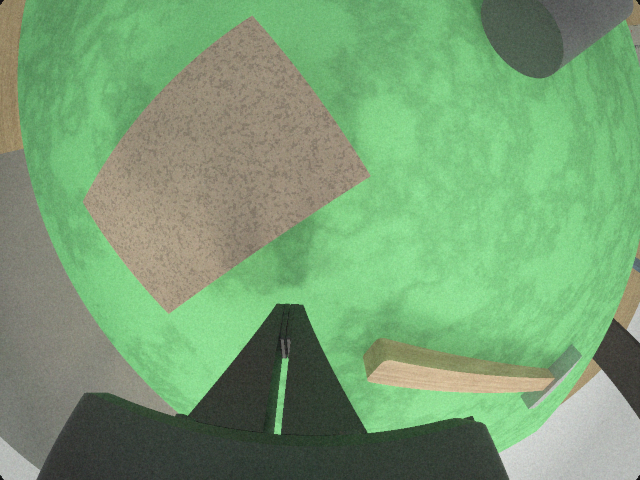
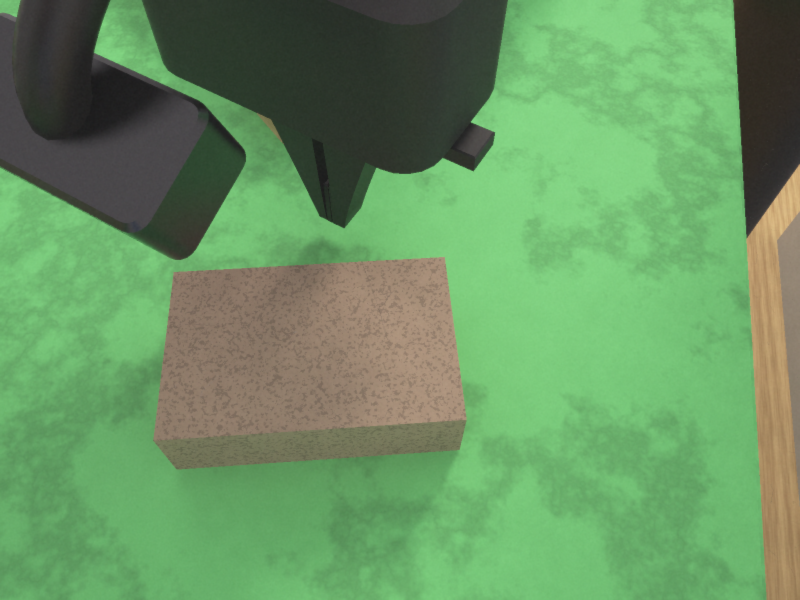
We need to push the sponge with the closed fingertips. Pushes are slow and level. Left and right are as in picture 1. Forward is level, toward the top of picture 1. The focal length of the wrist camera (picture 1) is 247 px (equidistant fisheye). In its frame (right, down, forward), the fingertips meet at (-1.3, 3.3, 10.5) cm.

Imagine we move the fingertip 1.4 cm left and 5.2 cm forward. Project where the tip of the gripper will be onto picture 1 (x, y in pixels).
(246, 195)

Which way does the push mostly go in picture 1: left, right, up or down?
up

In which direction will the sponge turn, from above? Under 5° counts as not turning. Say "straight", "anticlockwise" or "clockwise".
anticlockwise
